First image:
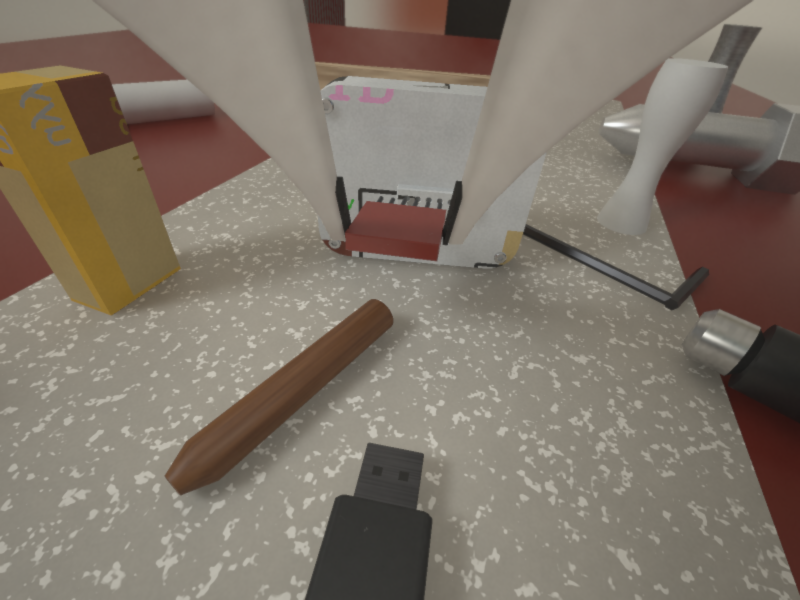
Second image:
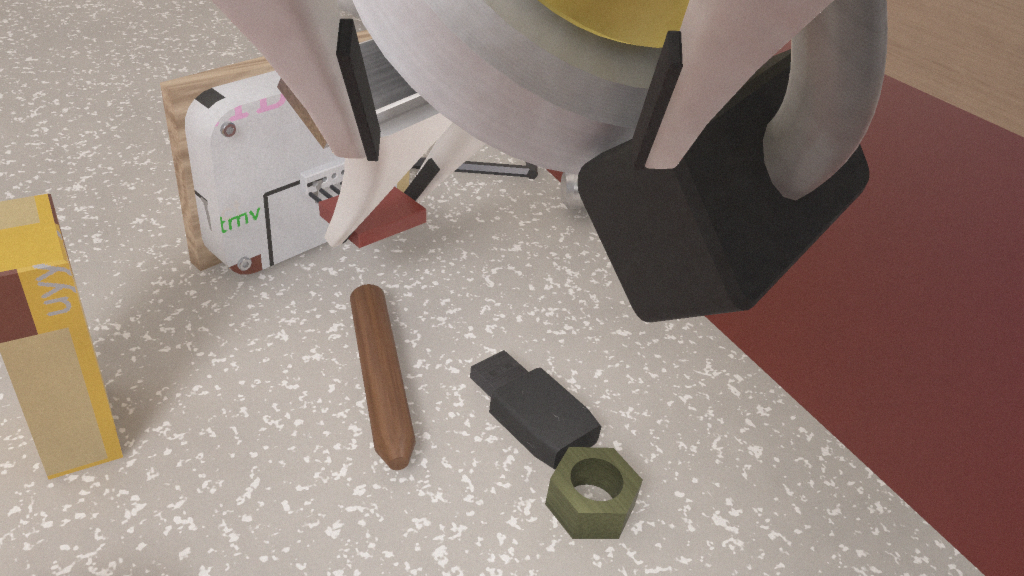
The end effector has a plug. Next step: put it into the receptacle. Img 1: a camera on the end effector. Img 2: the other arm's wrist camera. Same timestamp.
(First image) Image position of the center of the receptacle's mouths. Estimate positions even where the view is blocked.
(434, 201)
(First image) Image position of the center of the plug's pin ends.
(410, 201)
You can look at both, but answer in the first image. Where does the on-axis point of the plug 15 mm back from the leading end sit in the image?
(401, 222)
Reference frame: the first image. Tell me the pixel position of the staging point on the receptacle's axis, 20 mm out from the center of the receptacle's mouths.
(433, 232)
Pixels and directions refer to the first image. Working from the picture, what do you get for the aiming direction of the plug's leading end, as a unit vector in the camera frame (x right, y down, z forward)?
[0.17, -0.57, 0.81]
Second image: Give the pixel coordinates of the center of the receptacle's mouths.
(339, 174)
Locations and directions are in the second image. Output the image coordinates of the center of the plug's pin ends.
(336, 185)
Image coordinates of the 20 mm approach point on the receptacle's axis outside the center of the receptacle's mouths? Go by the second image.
(380, 203)
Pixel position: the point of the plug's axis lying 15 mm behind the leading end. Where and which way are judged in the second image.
(364, 206)
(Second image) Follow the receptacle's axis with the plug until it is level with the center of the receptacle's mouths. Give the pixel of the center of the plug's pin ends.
(318, 172)
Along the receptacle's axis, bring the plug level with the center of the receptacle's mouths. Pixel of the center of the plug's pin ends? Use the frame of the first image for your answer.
(412, 189)
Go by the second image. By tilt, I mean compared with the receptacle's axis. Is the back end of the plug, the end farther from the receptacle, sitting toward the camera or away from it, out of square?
Toward the camera
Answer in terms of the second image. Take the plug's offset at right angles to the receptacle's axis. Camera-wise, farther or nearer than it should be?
Nearer
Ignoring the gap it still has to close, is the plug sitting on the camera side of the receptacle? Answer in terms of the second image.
Yes
